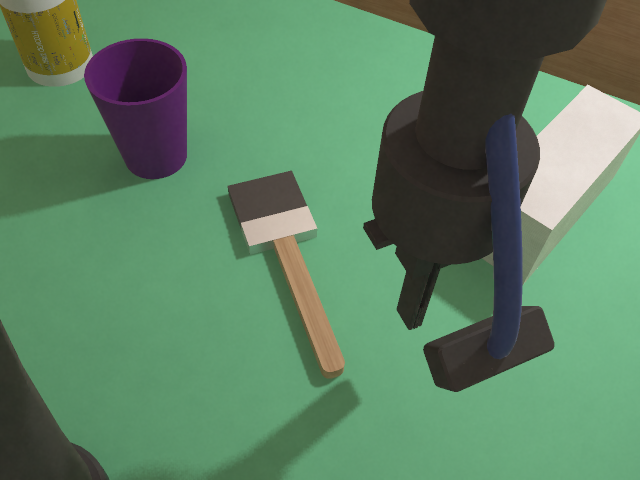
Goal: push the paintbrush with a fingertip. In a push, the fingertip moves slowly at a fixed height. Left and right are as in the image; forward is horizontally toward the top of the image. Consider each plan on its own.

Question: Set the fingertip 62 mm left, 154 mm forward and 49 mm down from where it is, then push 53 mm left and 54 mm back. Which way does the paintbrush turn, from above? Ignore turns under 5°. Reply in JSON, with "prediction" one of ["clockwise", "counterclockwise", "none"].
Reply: {"prediction": "counterclockwise"}

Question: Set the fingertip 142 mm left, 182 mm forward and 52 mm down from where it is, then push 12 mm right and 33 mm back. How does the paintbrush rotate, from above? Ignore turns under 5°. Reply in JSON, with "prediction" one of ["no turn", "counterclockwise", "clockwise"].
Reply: {"prediction": "no turn"}

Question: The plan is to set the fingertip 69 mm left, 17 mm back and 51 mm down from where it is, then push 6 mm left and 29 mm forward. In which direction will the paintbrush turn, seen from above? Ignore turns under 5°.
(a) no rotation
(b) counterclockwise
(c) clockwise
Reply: a

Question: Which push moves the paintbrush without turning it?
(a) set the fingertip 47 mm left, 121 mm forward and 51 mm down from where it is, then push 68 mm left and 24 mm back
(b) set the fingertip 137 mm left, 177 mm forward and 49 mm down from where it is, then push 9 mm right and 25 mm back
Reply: (b)

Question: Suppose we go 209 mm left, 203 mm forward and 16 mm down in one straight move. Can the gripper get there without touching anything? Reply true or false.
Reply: false

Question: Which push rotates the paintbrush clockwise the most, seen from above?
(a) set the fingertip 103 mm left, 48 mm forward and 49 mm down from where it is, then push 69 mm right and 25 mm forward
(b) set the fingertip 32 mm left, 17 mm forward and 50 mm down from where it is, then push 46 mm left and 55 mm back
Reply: (b)

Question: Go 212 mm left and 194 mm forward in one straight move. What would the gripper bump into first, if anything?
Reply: The cup
